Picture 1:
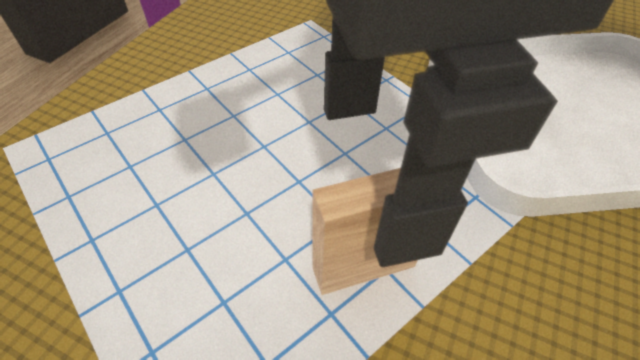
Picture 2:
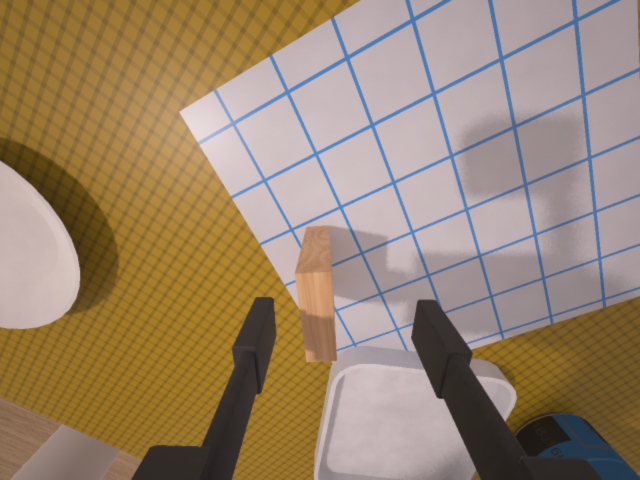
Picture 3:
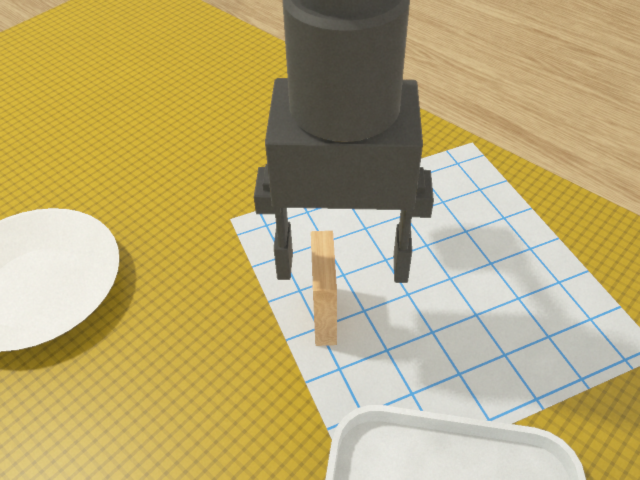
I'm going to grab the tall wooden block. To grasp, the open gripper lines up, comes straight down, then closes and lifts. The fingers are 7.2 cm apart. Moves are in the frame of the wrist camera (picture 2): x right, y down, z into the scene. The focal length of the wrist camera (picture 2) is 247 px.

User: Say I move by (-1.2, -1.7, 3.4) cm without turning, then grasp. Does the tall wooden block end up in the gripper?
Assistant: Yes.
